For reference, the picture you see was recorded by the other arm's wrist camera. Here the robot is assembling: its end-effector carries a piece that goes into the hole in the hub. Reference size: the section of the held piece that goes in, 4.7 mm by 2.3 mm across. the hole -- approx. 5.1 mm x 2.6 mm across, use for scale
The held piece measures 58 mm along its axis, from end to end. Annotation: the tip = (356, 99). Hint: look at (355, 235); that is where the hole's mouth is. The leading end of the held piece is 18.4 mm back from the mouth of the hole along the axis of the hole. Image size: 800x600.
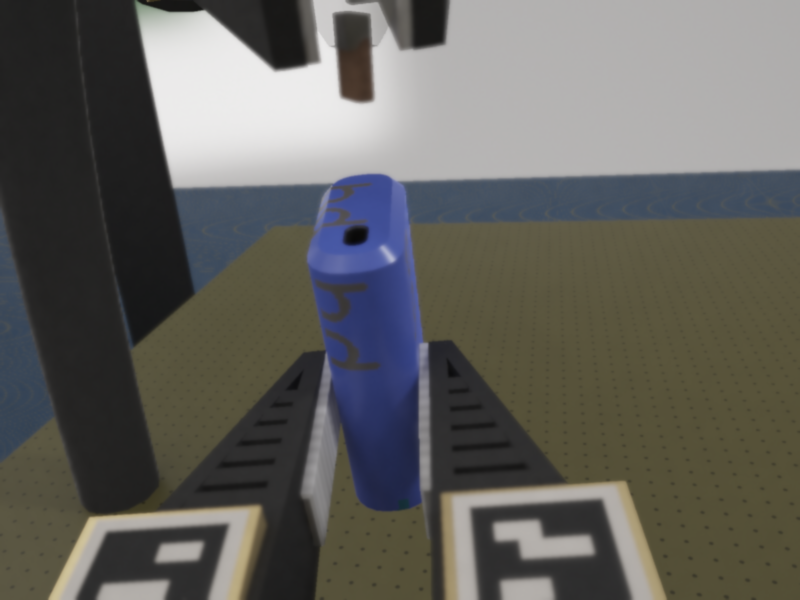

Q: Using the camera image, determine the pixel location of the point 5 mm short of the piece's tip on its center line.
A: (353, 47)

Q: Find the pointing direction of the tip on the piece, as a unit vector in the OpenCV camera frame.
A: [0.04, 0.88, 0.48]

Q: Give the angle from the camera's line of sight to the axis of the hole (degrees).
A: 64°

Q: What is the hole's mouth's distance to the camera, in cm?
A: 8.8 cm

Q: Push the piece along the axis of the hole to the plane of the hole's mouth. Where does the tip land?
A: (379, 257)

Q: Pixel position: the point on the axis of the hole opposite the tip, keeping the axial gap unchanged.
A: (331, 85)

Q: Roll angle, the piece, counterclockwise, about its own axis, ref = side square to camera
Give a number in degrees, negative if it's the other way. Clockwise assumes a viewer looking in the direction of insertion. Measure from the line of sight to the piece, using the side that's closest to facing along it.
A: 33

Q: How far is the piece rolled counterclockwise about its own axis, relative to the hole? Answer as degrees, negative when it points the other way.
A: 38

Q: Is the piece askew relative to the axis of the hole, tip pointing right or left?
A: left

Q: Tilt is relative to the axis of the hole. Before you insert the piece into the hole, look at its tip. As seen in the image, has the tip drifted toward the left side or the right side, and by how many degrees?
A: The left side, 5 degrees

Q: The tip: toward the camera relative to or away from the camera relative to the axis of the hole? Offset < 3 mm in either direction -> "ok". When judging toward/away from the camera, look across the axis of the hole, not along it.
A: toward

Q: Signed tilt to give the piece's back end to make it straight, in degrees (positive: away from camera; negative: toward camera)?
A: -3°

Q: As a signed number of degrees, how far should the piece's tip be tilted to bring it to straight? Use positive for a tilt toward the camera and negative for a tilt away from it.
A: -3°
